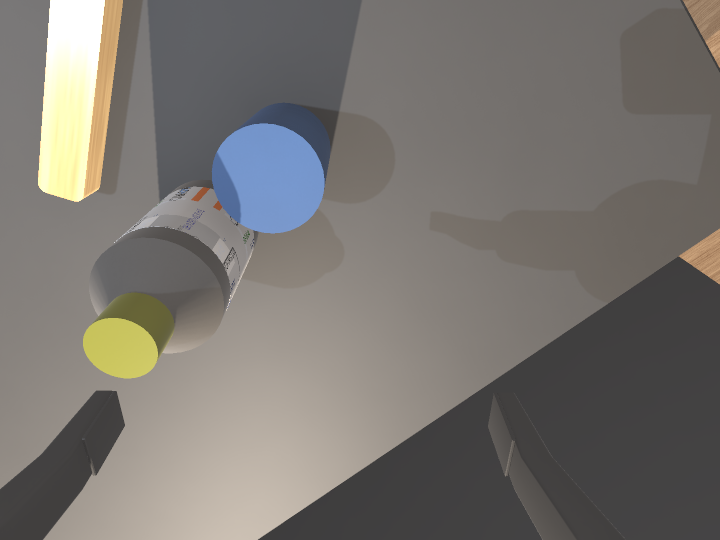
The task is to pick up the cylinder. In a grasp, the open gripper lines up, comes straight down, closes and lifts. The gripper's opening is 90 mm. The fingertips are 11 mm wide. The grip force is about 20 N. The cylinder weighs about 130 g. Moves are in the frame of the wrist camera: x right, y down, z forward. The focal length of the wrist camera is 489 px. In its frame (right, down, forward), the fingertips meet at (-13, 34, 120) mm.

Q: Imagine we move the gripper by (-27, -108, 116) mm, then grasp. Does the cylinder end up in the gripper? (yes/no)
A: no
